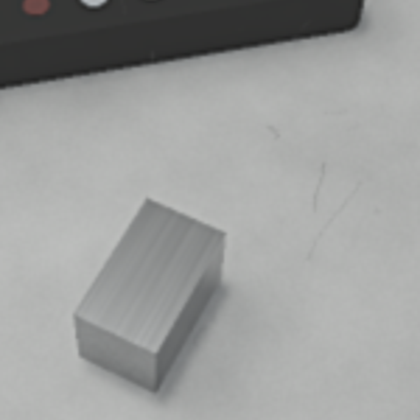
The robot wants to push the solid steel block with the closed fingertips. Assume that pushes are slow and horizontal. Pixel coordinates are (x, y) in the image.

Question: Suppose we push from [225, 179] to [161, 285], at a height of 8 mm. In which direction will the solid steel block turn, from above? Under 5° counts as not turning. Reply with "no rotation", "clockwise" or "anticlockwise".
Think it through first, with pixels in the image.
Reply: In the image, it goes mostly down.
The center of mass is at [151, 295]. Projected to the push's height, it's at [151, 303].
The push's line passes through the center of mass.
Pushing down, through the center of mass, slides it with almost no turn.
Answer: no rotation
